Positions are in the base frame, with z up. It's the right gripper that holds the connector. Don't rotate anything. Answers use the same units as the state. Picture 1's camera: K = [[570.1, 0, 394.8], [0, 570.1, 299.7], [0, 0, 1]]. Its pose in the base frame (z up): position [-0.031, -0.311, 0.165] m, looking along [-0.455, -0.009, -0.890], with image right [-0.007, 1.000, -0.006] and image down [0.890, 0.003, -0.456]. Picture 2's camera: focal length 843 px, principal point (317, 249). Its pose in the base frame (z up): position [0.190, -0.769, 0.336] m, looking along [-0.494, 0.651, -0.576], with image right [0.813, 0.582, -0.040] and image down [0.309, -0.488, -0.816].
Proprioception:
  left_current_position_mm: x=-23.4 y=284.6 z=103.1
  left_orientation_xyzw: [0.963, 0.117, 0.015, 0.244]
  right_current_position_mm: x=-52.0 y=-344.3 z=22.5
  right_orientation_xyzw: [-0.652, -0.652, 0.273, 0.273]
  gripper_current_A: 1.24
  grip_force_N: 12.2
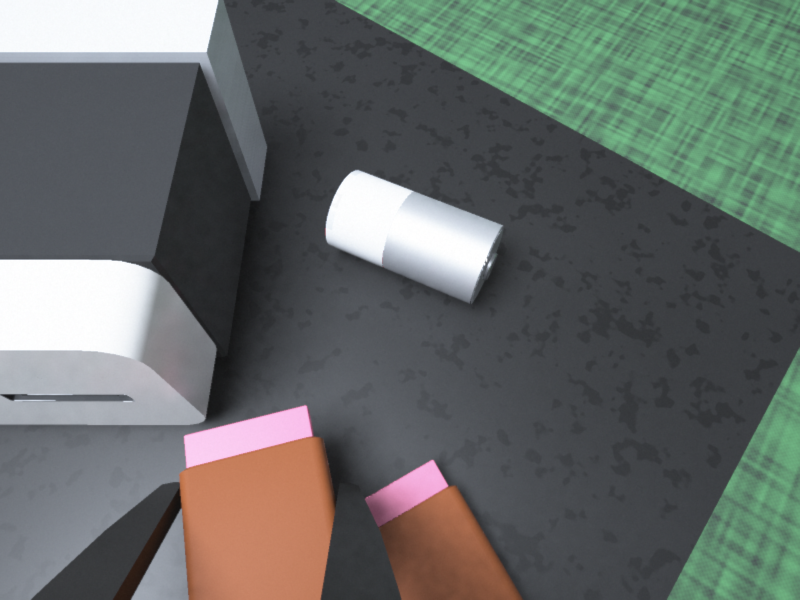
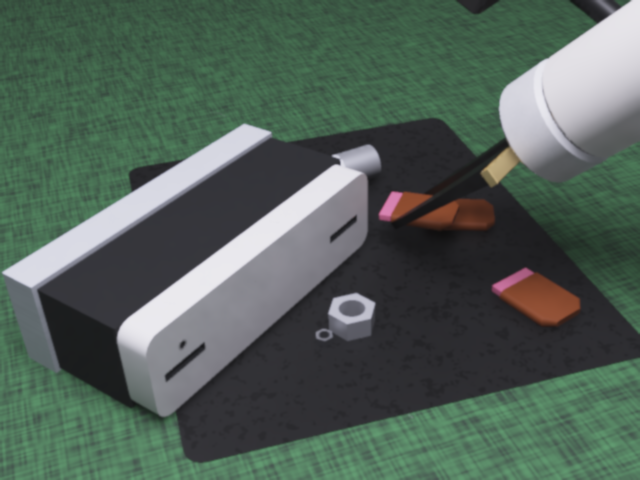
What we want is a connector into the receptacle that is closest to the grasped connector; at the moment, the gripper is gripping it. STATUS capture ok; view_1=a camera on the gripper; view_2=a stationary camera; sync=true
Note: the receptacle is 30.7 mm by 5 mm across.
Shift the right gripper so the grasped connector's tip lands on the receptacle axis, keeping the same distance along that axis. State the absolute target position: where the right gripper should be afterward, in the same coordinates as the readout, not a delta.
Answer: x=-52.0 y=-388.5 z=26.6
